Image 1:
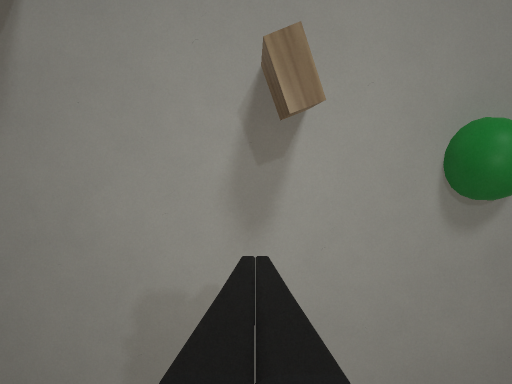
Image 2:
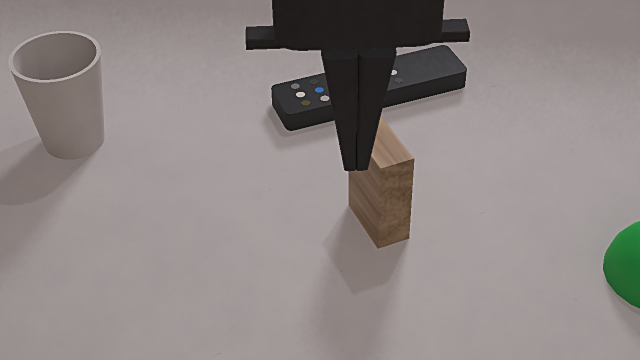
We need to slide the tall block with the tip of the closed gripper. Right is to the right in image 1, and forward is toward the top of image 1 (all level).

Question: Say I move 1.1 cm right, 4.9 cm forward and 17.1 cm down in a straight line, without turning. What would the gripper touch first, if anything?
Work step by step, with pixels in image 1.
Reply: Path of the gripper's tip: (255, 265) to (266, 146)
Height above the table: 13.8 cm to -3.3 cm
After 14.4 cm, a finger hits the table at (270, 161).
Answer: The table
